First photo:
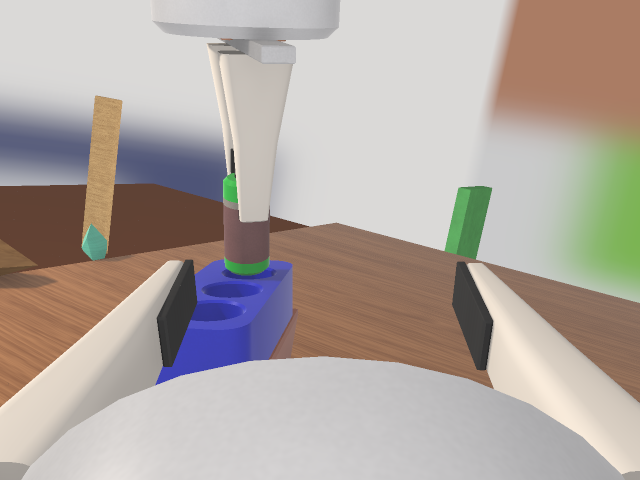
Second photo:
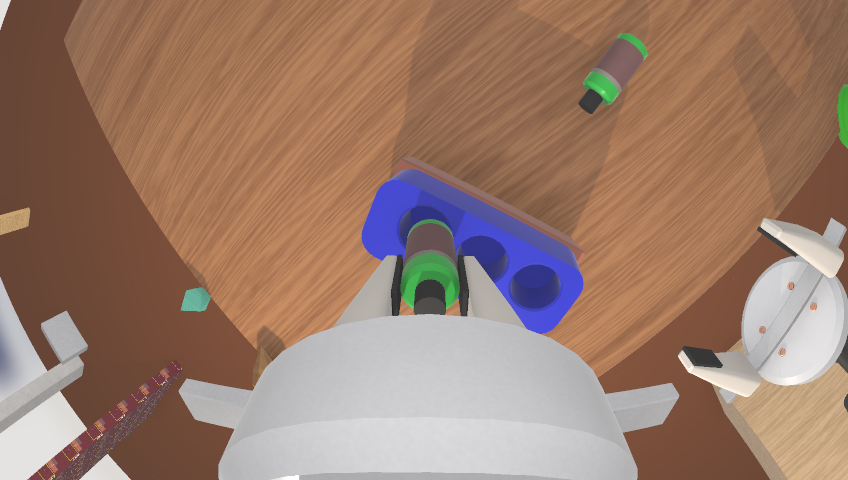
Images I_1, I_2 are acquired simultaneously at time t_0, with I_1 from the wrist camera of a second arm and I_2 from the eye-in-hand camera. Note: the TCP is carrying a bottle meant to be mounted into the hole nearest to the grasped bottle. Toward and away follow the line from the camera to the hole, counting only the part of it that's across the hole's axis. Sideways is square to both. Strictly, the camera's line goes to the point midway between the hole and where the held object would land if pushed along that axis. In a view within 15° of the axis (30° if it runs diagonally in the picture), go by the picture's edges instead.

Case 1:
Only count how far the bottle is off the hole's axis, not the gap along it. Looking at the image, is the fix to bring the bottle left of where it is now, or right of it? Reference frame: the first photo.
The fix is to bring it right.
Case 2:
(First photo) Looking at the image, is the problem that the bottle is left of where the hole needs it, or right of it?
It's left of it.
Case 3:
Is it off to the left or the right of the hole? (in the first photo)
left
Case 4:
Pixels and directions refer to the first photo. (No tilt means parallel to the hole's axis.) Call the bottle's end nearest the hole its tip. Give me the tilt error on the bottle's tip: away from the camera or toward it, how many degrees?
Away from the camera, 12°
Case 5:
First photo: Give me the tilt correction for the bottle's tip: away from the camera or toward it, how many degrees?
Toward the camera, 12°
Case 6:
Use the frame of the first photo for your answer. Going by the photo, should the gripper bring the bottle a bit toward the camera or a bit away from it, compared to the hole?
A bit away from the camera, 4.4 mm.
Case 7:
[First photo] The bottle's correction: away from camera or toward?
Away from the camera.
